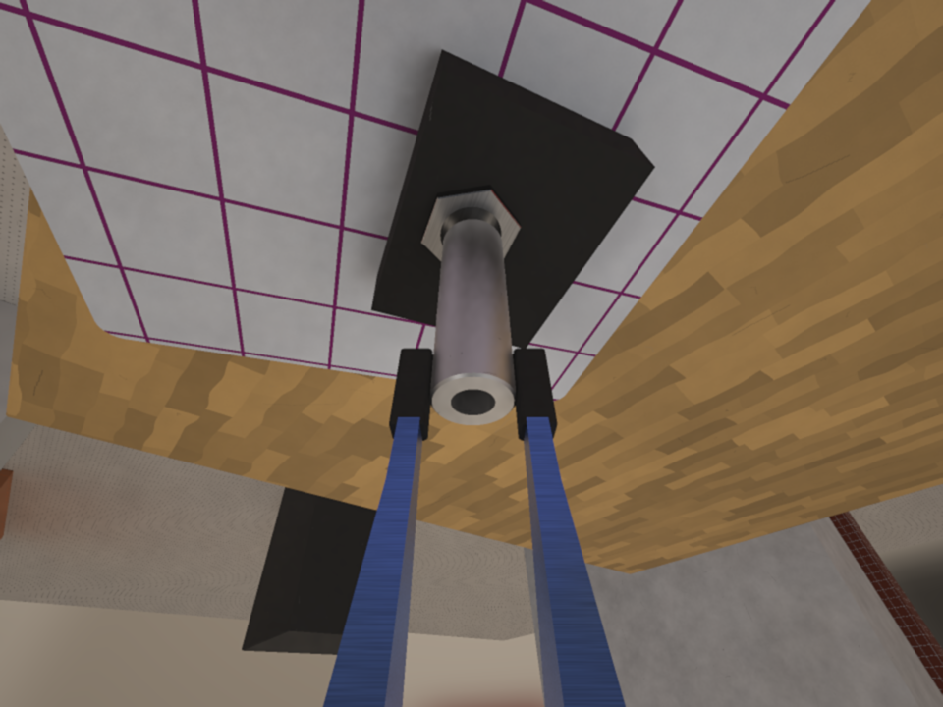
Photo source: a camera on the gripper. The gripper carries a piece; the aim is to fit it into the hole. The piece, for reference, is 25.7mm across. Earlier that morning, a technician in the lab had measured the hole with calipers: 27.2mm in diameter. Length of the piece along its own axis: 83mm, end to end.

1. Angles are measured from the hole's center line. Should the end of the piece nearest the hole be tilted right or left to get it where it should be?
left
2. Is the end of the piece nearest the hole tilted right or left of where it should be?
right
